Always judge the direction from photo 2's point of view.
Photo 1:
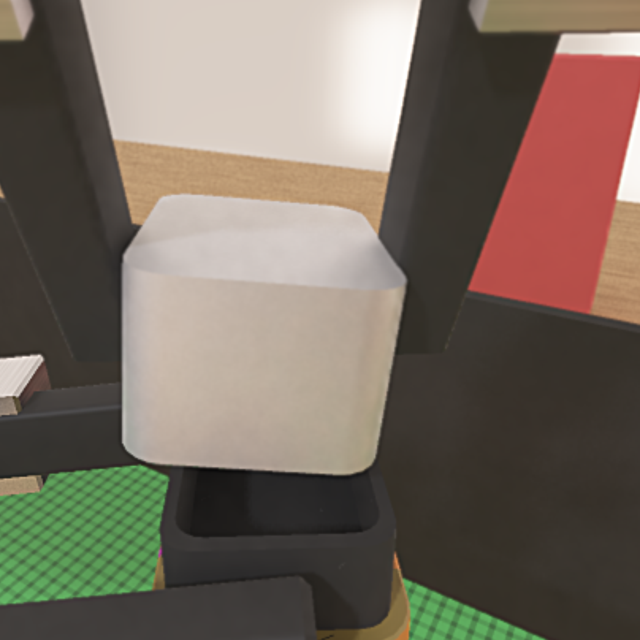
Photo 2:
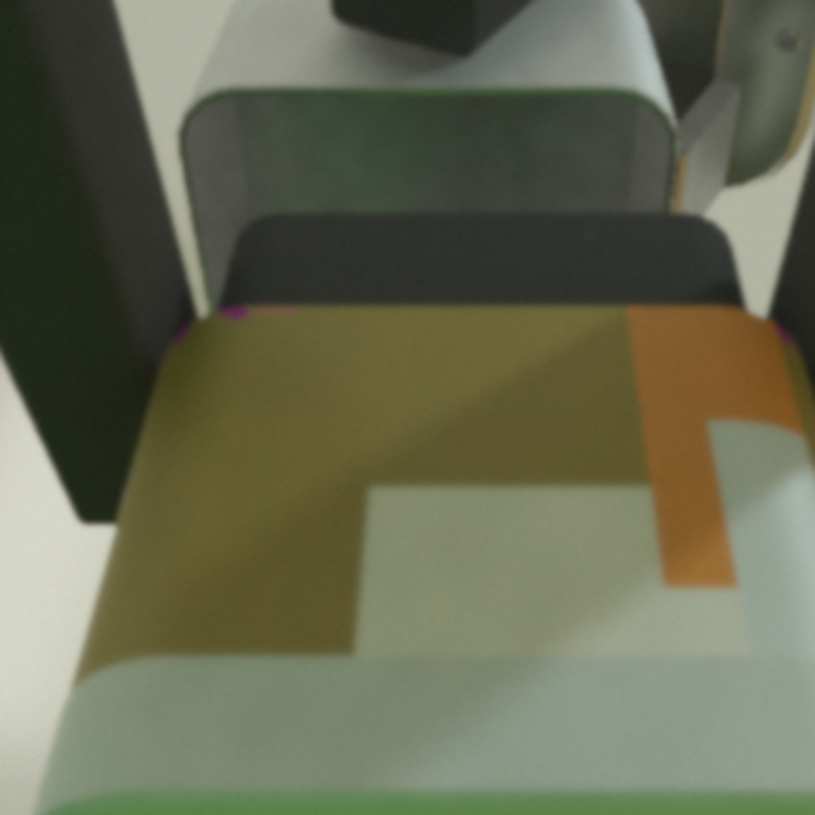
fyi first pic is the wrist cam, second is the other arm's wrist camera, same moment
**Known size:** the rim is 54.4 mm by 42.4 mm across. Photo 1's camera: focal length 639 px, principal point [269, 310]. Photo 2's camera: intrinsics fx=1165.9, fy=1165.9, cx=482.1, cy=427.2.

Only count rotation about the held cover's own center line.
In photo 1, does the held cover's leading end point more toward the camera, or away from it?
away
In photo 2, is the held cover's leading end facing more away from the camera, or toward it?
toward
